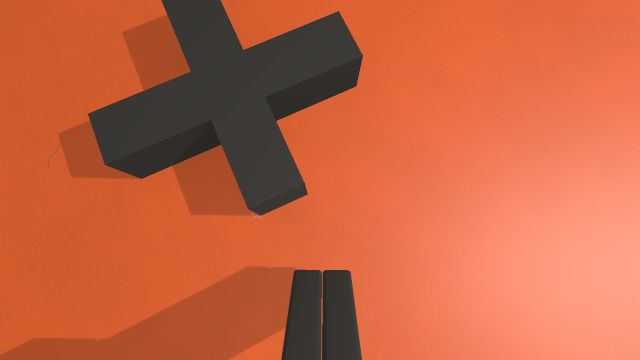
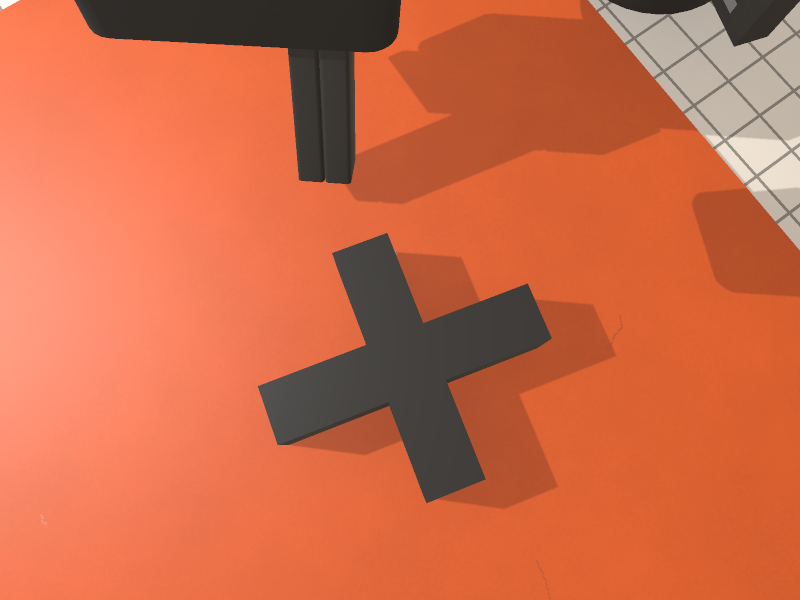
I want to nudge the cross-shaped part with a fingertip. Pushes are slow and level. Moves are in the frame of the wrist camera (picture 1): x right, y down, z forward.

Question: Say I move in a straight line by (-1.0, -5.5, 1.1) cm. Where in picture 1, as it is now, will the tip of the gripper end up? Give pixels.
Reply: (291, 115)

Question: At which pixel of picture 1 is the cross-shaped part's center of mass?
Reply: (236, 98)

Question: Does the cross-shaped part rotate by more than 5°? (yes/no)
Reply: yes
